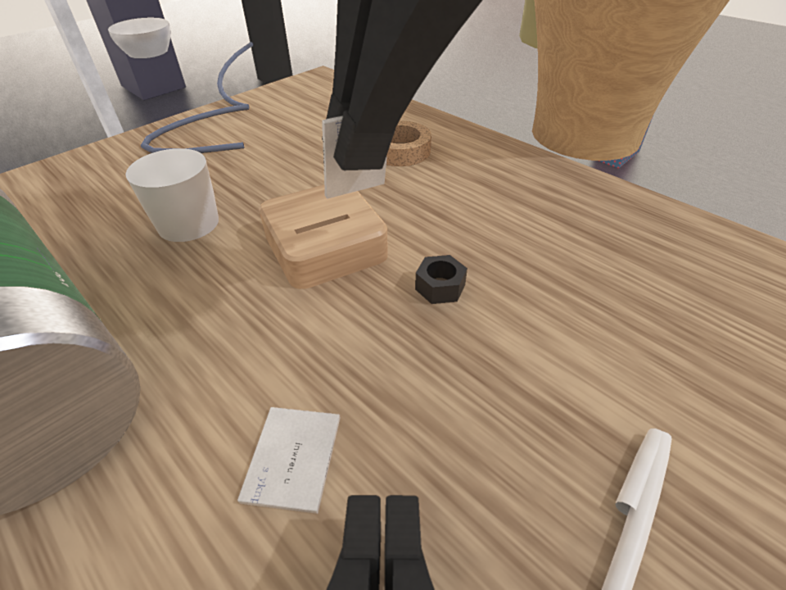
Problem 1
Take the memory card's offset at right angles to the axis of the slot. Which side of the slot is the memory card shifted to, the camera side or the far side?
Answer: The camera side, 17.7 mm.
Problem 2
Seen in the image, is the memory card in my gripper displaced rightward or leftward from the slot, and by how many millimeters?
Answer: Rightward, 14.9 mm
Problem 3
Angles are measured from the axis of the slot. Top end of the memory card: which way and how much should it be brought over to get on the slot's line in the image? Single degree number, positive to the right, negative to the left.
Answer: -4°
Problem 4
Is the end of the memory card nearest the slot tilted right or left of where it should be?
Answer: left
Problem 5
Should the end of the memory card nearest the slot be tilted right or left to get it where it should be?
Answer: right
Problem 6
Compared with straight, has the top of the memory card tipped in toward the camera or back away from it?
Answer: It has tipped 9 degrees in toward the camera.
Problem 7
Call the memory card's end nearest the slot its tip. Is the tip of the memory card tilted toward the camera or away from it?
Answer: away
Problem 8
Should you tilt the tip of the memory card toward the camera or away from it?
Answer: toward
